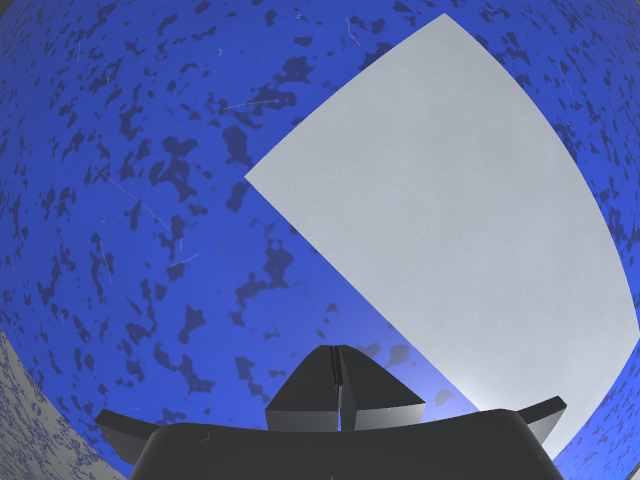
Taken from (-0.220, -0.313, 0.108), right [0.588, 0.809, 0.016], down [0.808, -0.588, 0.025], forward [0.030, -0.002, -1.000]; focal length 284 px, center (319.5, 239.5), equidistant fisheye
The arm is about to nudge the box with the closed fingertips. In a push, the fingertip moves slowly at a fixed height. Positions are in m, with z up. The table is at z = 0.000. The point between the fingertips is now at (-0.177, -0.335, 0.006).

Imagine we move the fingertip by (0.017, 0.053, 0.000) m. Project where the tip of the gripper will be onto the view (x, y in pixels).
(462, 307)

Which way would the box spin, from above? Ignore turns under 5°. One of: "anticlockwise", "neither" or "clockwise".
neither
